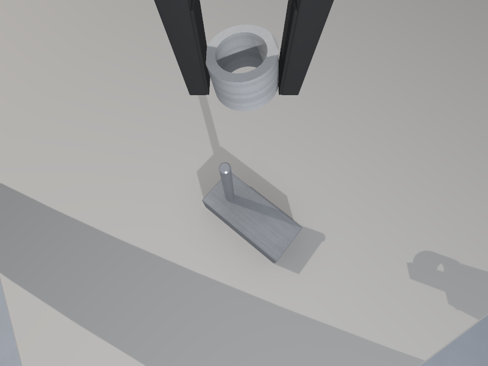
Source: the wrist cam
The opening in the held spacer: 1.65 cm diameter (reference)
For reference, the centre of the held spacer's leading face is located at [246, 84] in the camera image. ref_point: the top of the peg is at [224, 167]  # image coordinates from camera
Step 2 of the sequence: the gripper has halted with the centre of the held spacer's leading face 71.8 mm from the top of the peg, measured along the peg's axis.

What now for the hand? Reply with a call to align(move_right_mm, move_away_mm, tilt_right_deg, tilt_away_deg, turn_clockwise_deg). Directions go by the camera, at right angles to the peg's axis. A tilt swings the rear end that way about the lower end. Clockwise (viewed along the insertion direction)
align(-12.8, -1.4, 7, -1, 0)

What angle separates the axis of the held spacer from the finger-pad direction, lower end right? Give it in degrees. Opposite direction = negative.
+7
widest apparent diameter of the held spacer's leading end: 64 px
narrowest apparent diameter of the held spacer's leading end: 51 px
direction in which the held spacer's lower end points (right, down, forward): [0.12, 0.34, 0.93]
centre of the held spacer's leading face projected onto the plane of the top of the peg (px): [245, 163]
